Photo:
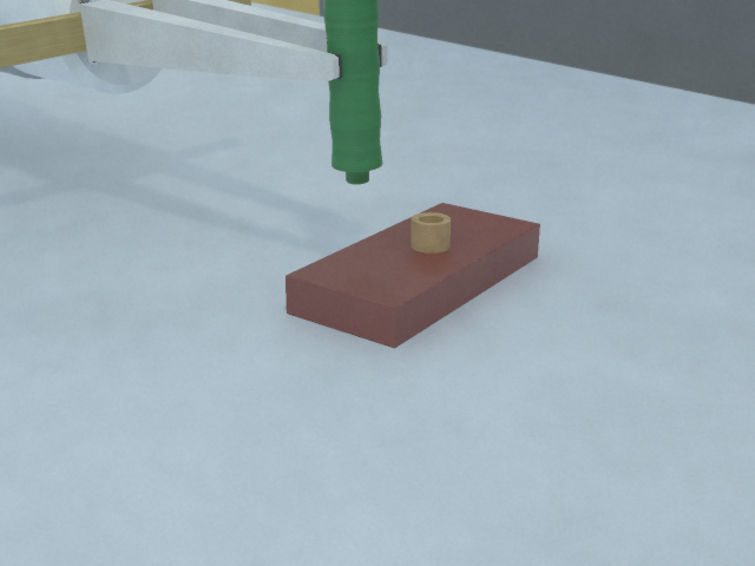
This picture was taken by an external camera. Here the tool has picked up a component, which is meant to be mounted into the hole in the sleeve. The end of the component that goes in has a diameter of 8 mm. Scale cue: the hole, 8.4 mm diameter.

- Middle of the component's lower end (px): (357,180)
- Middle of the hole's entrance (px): (431,218)
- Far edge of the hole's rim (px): (430,214)
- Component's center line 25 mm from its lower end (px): (354,108)
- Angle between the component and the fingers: 90 deg
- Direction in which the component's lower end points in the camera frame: [0.03, 0.90, 0.43]
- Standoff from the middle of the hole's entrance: 12.2 mm
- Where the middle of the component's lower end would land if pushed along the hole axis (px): (357,214)

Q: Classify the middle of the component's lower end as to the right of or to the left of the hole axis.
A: Left

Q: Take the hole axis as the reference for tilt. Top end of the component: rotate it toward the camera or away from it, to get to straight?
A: Away
